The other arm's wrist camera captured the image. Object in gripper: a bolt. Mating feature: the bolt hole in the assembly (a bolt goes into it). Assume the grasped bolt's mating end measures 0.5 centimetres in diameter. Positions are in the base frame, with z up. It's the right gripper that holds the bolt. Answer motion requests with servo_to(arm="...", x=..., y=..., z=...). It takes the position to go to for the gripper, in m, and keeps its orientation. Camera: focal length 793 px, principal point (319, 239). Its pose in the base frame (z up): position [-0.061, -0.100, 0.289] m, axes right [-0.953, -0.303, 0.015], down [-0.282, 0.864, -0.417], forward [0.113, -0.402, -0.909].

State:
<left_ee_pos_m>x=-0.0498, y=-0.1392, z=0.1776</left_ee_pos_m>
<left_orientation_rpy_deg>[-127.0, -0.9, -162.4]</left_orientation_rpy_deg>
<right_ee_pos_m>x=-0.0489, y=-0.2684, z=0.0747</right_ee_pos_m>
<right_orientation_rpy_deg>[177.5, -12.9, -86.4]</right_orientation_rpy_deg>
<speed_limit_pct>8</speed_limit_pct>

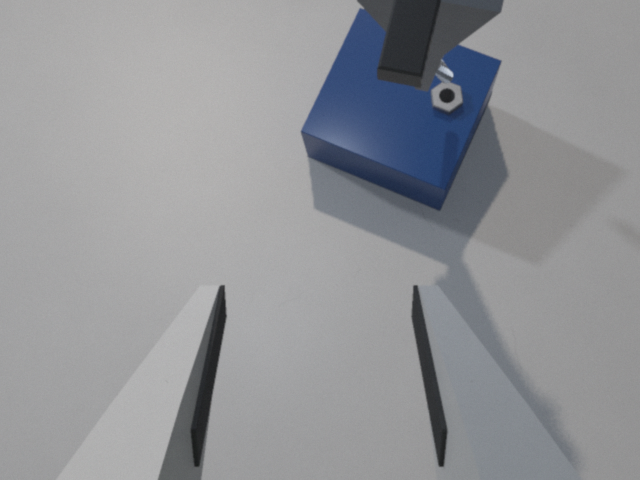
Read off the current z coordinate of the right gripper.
0.0747
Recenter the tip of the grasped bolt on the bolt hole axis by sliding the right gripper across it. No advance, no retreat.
servo_to(arm="right", x=-0.0504, y=-0.2672, z=0.0745)
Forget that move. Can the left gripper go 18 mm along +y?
servo_to(arm="left", x=-0.0498, y=-0.1212, z=0.1776)
